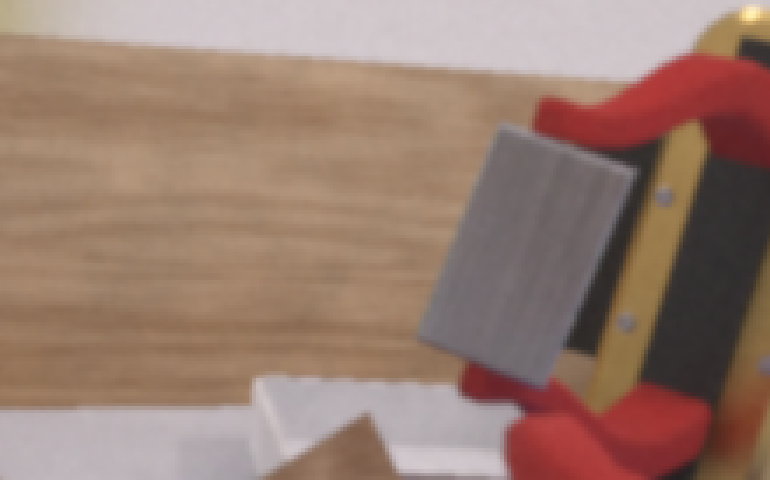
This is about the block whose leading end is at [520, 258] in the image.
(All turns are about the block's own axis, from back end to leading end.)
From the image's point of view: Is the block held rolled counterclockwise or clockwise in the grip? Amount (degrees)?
Clockwise, 6.4°
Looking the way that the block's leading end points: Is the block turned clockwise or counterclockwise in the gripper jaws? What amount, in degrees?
Counterclockwise, 6.4°
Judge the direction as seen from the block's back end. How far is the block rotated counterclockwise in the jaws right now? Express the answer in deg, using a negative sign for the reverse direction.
6.4
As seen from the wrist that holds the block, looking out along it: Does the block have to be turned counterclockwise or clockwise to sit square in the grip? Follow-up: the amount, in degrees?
Clockwise, 6.4°
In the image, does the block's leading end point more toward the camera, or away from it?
Toward
